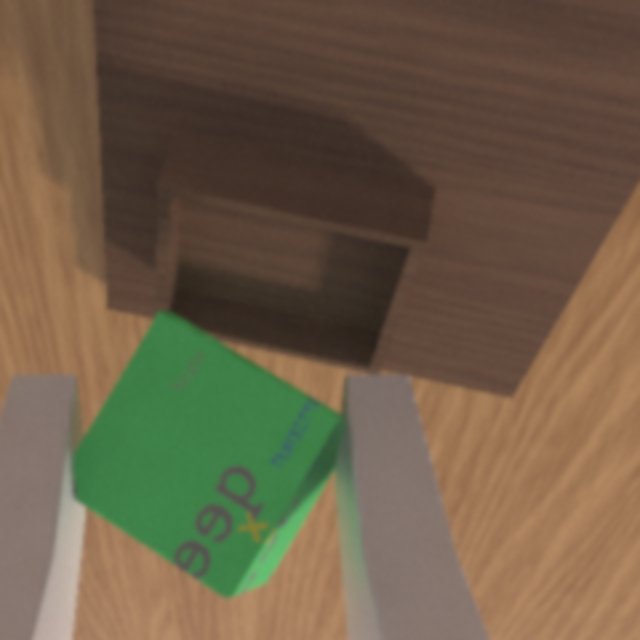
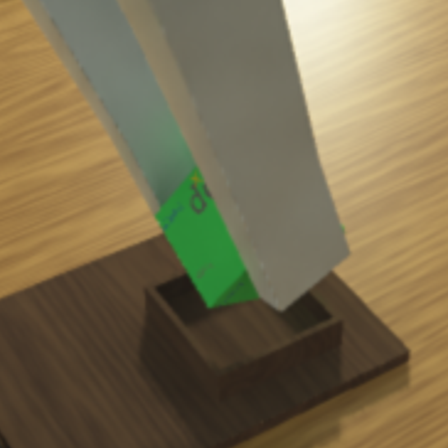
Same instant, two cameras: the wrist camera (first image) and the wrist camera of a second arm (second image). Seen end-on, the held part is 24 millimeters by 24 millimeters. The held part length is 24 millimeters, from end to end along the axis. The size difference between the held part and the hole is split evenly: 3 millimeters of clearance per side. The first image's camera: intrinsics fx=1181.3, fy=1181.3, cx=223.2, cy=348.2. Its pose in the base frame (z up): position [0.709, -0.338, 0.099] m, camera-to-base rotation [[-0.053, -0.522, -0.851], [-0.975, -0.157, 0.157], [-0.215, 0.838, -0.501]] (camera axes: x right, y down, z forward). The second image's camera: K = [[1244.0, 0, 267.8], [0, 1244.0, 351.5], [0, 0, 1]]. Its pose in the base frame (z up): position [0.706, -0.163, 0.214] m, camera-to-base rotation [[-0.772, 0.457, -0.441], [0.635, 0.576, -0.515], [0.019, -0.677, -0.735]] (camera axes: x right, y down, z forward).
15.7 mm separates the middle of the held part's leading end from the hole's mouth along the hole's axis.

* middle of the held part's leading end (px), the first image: [267, 370]
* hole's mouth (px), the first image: [277, 288]
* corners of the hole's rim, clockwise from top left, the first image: [170, 196], [411, 247], [369, 368], [165, 323]
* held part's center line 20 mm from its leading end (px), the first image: [183, 511]
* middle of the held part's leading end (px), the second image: [218, 257]
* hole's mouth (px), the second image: [242, 302]
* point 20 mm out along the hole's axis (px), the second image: [243, 236]
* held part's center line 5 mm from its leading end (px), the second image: [231, 243]
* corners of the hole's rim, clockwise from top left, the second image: [153, 287], [262, 241], [333, 317], [220, 369]
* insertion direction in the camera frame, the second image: [-0.02, 0.68, 0.74]
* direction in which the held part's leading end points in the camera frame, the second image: [-0.57, 0.54, 0.62]
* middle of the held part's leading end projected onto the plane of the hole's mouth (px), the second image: [219, 307]
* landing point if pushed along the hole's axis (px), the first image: [291, 267]
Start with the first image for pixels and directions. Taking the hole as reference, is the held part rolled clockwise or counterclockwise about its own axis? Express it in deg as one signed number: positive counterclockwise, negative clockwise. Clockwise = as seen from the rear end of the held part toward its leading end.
5
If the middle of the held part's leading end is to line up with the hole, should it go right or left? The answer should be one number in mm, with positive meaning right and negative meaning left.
-1.1
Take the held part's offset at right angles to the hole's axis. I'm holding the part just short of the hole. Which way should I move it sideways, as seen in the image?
Left.
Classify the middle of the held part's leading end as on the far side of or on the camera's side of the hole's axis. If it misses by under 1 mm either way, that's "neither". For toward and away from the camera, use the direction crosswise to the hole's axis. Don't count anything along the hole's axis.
camera's side
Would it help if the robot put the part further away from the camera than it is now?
Yes
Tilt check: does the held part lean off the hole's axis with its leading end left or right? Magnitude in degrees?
right, 18 degrees
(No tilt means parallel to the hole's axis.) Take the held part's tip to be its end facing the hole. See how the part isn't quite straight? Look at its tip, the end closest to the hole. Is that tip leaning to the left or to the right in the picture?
Right
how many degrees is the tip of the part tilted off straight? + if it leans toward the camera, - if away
+29°
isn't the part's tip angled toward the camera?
yes
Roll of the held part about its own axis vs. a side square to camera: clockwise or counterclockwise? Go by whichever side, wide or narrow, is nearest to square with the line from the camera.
counterclockwise
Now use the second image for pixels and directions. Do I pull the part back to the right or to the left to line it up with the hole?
right
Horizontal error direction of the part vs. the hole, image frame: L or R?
L
